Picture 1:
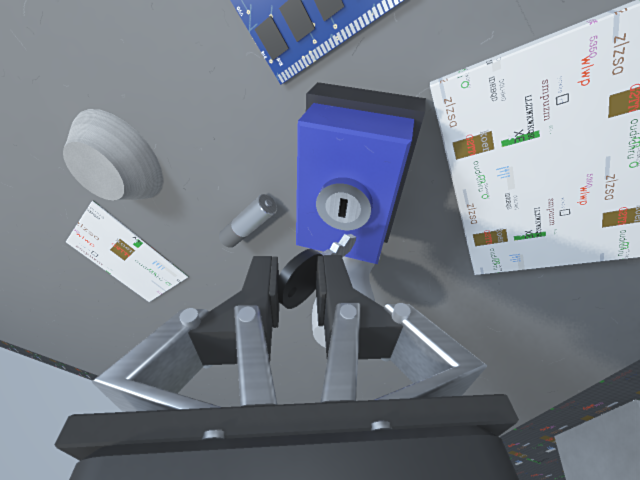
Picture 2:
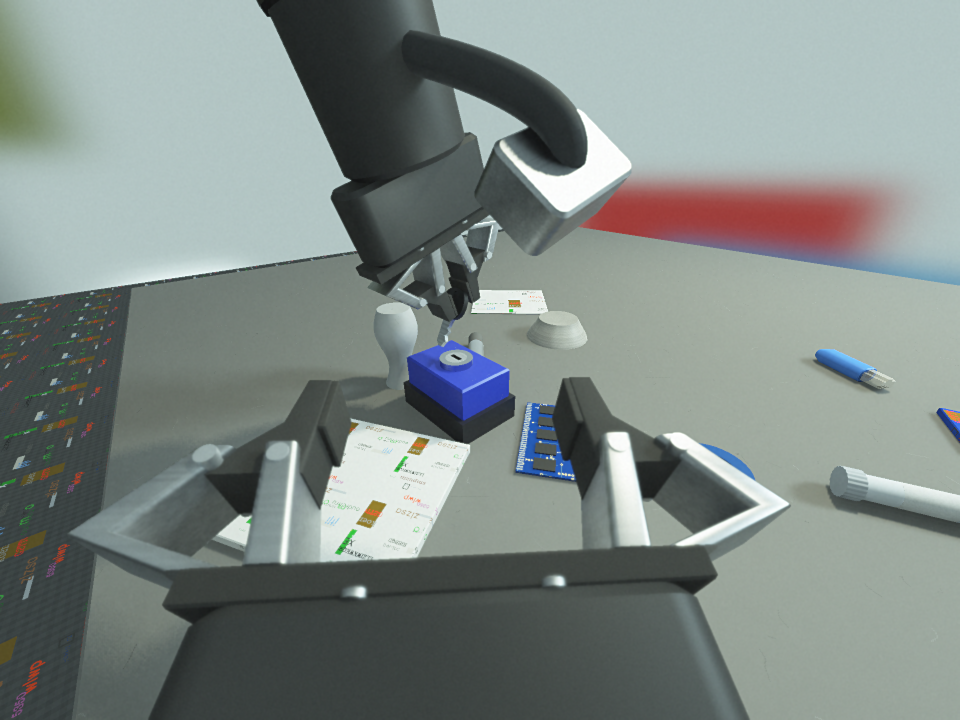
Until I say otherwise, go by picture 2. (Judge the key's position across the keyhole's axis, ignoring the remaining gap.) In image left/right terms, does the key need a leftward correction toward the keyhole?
No
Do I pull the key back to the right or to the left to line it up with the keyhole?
right
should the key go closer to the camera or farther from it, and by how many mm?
closer to the camera, 1.8 mm
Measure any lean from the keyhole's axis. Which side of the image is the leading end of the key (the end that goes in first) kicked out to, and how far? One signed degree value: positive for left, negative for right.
20.6°
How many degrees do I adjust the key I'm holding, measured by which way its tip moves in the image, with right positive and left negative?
20.6°
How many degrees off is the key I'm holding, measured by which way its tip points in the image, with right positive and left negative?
-20.6°
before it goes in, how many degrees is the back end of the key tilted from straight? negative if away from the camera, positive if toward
-16.5°
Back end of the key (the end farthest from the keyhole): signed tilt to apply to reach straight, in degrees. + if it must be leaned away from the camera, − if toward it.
-16.5°
